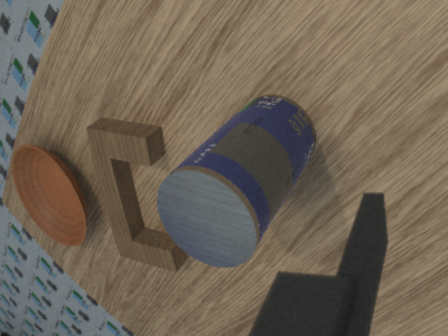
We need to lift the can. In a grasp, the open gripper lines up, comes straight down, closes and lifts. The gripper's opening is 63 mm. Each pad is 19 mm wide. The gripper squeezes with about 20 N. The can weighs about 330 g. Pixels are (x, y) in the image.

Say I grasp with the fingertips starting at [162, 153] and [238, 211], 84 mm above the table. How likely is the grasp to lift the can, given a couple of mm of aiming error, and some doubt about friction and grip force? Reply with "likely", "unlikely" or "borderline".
unlikely
